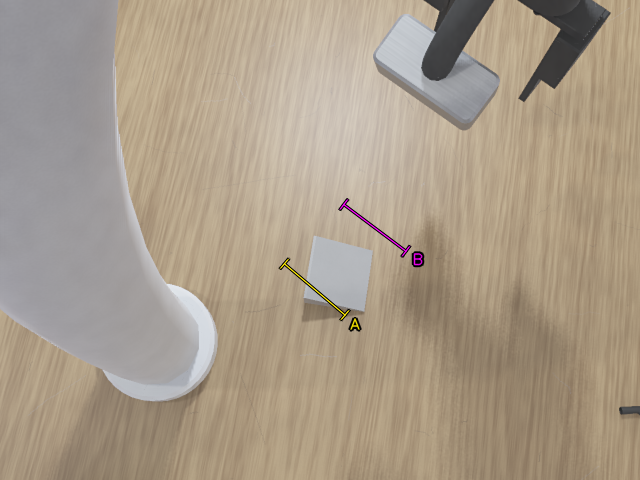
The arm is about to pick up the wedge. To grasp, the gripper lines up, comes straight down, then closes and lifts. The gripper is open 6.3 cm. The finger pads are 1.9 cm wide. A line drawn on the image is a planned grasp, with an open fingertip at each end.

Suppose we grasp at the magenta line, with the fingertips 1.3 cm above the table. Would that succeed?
No.
